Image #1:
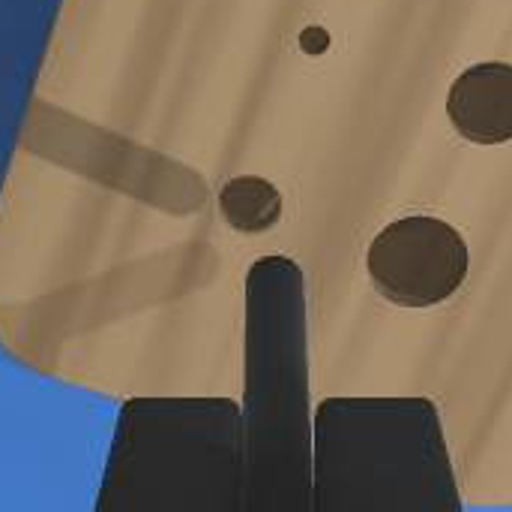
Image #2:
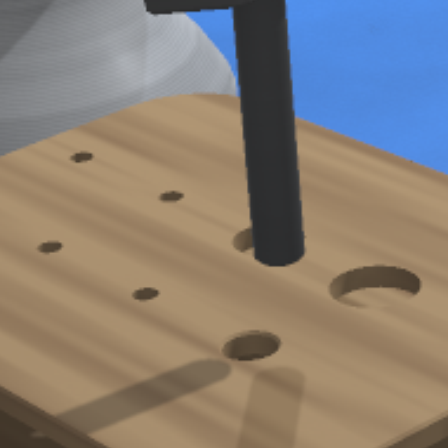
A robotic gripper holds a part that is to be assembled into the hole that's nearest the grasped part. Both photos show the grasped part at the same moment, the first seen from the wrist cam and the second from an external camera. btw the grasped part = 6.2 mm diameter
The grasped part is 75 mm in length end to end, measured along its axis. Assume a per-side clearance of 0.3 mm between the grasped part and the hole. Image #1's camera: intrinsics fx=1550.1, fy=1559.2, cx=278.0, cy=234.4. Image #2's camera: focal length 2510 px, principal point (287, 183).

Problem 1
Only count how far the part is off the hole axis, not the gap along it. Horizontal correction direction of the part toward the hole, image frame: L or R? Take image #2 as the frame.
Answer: L
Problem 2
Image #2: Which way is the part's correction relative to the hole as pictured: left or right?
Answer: Left
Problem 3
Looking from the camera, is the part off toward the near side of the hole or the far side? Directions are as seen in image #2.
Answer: Far side
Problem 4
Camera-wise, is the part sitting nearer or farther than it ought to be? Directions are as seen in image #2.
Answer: farther
